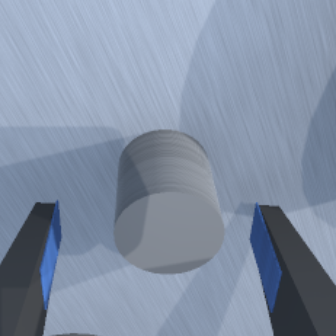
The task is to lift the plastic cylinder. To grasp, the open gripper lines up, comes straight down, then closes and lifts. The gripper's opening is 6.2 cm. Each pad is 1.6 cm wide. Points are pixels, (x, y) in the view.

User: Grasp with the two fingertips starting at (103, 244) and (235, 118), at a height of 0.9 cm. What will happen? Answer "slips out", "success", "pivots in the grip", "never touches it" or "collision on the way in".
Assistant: success
